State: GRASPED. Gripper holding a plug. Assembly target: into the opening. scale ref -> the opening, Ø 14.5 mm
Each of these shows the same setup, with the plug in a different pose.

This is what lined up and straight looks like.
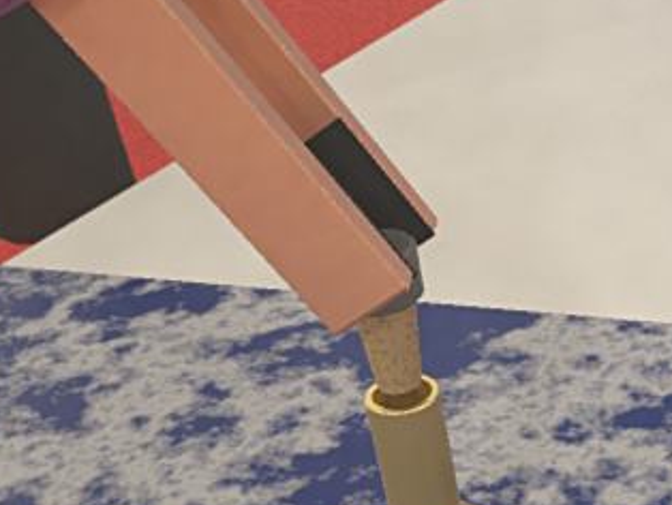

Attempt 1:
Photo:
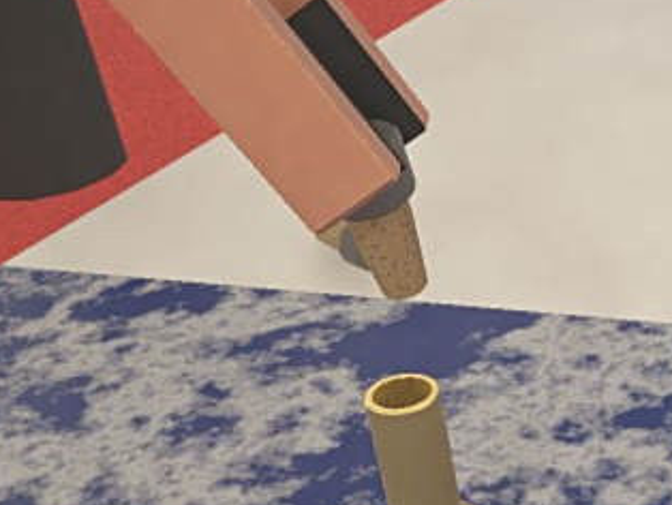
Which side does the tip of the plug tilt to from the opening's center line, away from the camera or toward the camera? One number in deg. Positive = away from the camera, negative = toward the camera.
7
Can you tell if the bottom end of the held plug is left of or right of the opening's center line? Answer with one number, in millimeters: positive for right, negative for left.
5.4
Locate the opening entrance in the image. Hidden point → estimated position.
[401, 392]
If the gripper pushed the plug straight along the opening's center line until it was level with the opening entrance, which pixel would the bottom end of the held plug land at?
[427, 403]

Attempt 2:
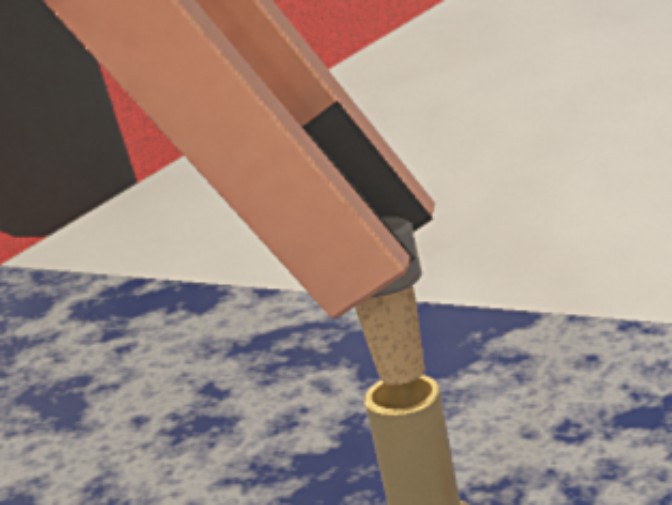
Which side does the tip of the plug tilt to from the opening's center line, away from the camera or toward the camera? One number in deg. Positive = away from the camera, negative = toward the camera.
-9
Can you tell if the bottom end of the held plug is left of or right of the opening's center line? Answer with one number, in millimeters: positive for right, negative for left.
1.1
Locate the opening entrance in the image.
[401, 392]
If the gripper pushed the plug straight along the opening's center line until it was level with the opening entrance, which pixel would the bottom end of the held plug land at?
[407, 395]

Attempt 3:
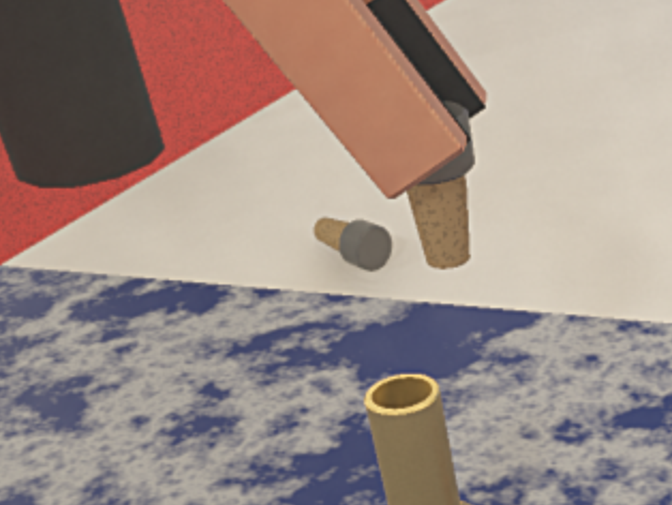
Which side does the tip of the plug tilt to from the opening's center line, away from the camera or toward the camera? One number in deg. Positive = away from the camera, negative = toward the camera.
0
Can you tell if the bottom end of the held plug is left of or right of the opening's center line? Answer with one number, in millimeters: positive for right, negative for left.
16.5
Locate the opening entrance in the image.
[401, 392]
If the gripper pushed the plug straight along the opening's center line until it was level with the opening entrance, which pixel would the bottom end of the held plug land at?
[463, 347]

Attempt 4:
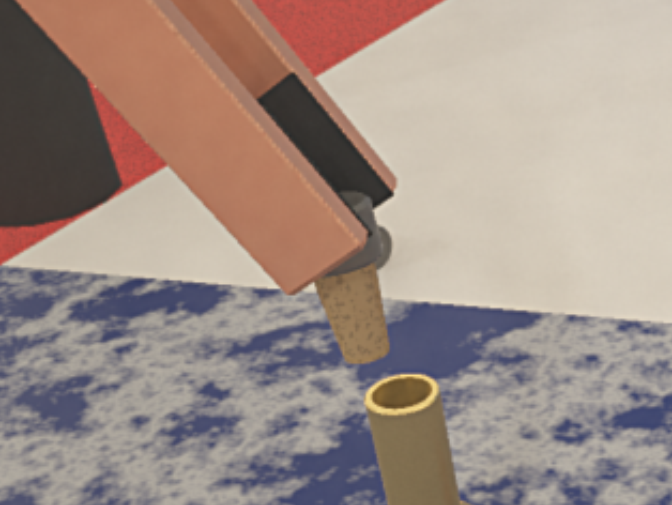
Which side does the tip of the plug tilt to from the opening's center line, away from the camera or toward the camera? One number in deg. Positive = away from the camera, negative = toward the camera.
-7
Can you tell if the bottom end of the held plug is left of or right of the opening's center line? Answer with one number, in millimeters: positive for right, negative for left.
-5.9
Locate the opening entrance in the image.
[401, 392]
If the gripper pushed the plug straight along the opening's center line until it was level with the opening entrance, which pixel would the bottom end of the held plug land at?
[378, 403]
